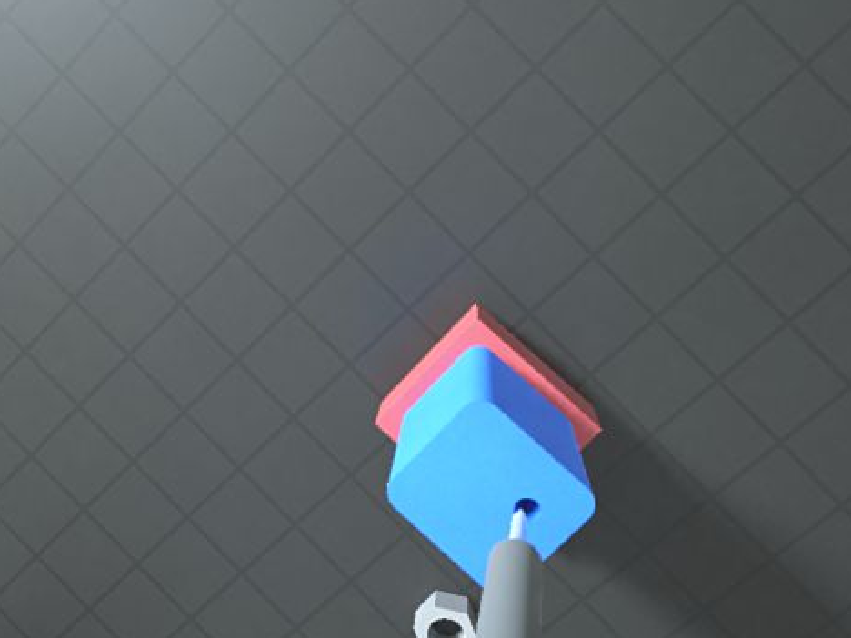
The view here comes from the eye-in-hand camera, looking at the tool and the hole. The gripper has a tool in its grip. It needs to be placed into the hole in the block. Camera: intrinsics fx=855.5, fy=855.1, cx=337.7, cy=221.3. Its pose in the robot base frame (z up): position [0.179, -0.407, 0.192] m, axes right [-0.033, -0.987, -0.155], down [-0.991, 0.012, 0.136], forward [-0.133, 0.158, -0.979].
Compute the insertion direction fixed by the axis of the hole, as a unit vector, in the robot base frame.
[0.00, 0.00, -1.00]
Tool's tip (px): (521, 510)
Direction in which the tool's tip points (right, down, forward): [0.25, -0.13, 0.96]
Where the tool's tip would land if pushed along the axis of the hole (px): (519, 494)
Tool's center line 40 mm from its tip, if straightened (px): (534, 627)
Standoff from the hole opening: 0.7 cm
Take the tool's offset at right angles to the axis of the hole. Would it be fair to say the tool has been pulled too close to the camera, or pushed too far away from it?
pulled
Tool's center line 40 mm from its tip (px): (509, 622)
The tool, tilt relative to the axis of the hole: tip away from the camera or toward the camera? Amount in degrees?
Away, 1°
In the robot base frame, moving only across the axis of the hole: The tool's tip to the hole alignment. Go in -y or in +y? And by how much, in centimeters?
-y, 0.2 cm
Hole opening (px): (527, 510)
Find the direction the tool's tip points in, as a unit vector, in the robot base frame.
[-0.01, -0.10, -1.00]
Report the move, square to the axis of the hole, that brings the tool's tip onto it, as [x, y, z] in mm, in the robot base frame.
[-3.6, -1.7, 0.0]
